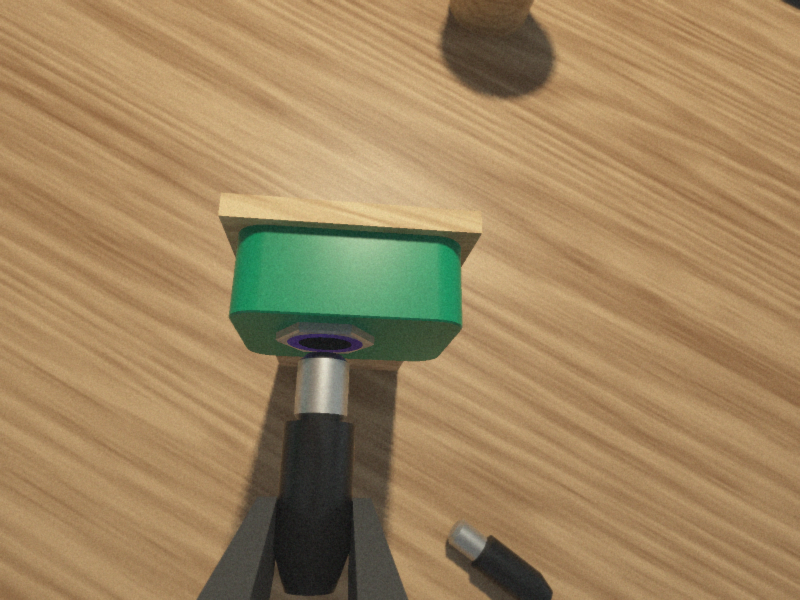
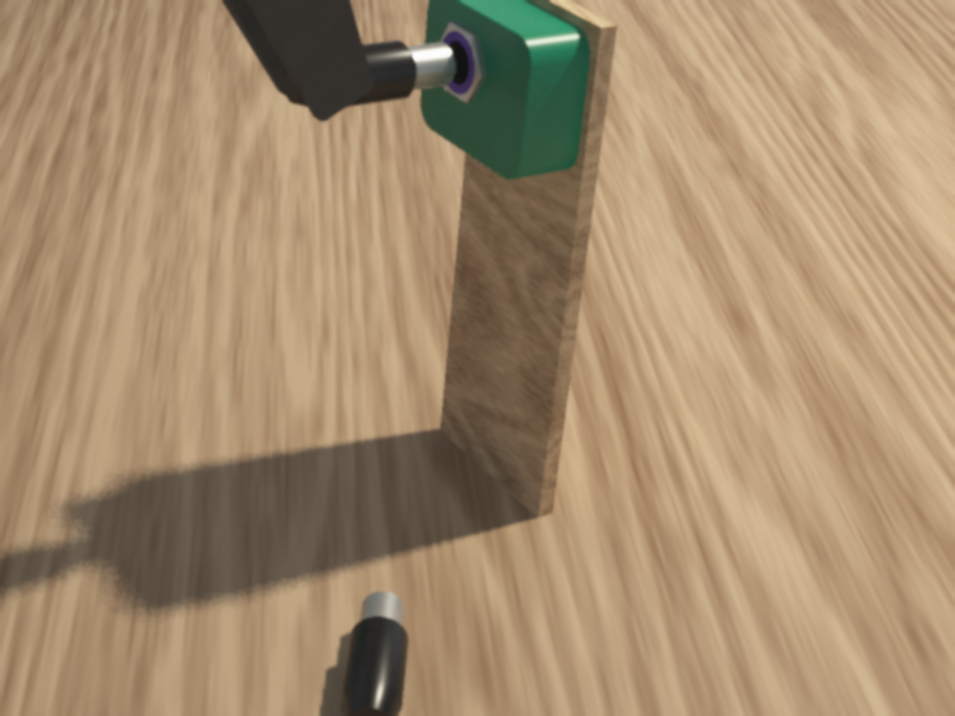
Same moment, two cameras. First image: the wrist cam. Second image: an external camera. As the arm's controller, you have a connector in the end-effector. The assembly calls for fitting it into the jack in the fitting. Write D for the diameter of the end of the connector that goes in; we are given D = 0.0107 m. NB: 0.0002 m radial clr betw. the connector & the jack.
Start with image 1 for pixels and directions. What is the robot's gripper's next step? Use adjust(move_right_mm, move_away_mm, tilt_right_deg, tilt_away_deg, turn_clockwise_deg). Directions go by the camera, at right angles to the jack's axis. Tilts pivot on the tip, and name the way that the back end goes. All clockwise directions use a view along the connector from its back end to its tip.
adjust(0.0, 0.2, 0, 0, 0)

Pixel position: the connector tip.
(324, 355)

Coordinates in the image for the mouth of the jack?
(325, 343)

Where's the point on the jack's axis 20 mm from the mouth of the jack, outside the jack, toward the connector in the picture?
(319, 441)

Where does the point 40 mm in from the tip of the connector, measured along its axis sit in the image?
(310, 566)

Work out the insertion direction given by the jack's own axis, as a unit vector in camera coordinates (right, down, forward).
[0.02, -0.95, 0.33]

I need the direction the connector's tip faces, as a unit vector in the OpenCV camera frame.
[0.02, -0.95, 0.33]

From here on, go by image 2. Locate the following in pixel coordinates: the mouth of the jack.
(457, 62)

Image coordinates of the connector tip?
(448, 63)

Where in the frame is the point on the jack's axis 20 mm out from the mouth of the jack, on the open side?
(388, 72)

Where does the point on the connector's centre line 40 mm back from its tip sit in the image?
(306, 82)

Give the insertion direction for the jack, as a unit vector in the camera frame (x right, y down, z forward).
[0.83, -0.20, 0.52]

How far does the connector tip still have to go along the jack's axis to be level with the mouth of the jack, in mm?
2.7 mm

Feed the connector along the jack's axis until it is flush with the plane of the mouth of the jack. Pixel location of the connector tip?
(457, 62)

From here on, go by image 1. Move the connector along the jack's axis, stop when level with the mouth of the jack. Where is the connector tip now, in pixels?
(325, 343)
